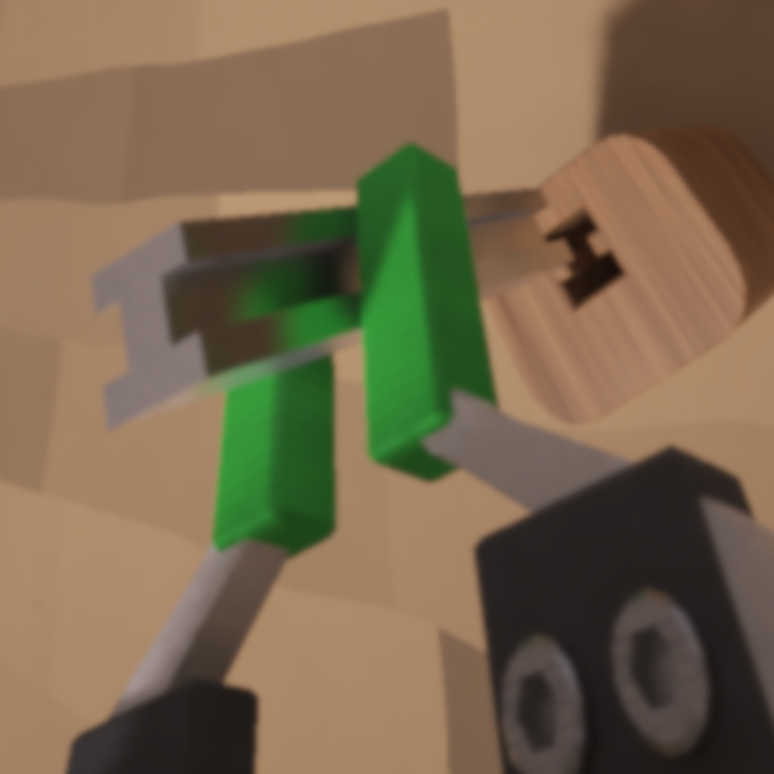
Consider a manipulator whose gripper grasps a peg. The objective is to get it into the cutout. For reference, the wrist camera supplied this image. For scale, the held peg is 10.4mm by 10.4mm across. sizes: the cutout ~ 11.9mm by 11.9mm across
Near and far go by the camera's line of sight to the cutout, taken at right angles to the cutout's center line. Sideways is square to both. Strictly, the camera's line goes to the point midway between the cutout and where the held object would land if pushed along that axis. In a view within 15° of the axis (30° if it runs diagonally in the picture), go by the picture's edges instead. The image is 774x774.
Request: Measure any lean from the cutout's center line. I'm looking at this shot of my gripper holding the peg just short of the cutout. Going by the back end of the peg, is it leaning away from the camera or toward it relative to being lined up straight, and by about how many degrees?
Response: Toward the camera, 6°
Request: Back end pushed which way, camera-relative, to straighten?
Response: Away from the camera.
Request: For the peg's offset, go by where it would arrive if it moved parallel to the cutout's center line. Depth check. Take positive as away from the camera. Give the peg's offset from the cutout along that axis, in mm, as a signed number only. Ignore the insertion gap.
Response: -6.5
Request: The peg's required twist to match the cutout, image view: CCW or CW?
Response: CCW
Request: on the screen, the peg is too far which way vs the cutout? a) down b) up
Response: b
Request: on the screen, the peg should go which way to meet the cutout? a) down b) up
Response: a
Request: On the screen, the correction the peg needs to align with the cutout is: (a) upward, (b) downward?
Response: (b) downward
